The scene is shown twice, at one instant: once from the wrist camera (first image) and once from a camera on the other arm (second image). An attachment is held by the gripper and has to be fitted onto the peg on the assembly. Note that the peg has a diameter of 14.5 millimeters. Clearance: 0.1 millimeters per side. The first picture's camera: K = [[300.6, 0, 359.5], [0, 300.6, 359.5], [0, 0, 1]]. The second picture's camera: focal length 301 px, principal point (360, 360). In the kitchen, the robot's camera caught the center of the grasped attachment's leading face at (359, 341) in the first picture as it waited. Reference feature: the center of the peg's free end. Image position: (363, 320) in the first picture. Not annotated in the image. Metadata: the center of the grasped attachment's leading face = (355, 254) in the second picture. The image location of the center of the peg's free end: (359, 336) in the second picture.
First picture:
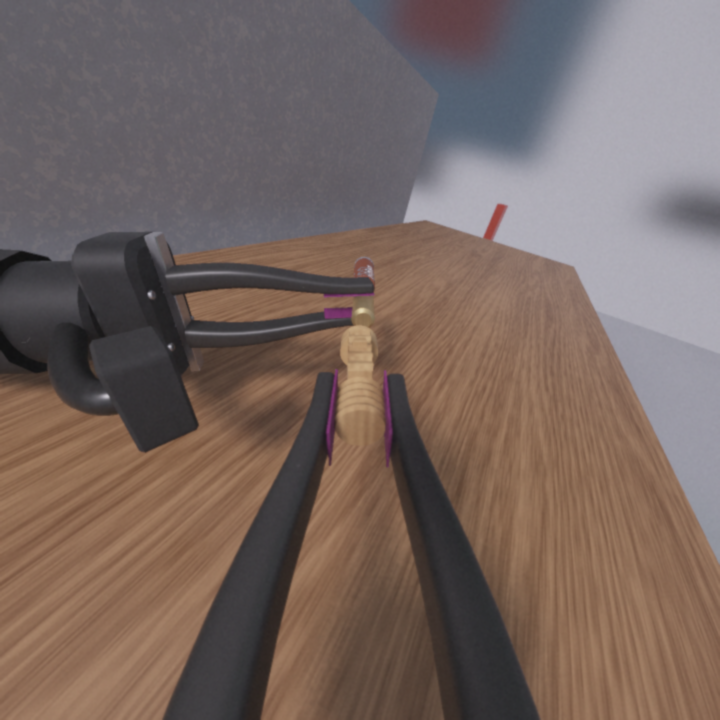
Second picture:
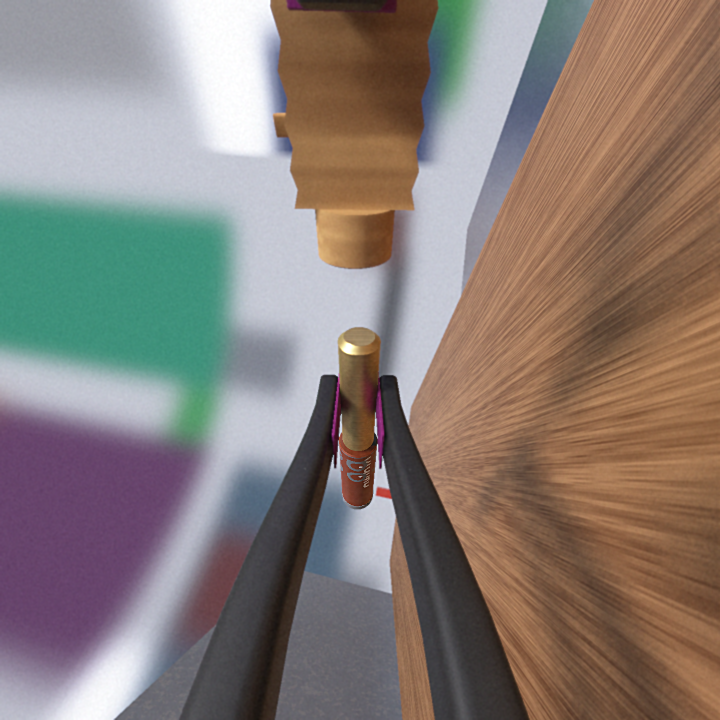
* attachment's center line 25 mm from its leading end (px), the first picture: (359, 367)
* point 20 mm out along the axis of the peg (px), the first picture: (362, 335)
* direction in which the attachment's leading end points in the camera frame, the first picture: [-0.01, -0.54, 0.84]
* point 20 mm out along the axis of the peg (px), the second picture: (359, 280)
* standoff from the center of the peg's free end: 28.5 mm
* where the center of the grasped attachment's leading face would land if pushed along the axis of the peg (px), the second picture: (355, 339)
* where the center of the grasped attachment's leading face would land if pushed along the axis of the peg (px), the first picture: (359, 318)
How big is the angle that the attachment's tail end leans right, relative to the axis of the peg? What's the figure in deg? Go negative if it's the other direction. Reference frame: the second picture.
-0.1
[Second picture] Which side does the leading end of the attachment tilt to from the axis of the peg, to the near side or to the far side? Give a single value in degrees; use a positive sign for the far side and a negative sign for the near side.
-1.5
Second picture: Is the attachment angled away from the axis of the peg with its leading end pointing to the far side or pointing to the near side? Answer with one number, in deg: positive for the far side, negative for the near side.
-1.5
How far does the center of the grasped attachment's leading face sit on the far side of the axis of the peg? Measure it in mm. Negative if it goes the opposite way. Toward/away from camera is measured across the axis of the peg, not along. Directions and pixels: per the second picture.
-2.0
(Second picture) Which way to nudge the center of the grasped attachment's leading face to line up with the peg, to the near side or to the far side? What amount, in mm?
far side, 2.0 mm
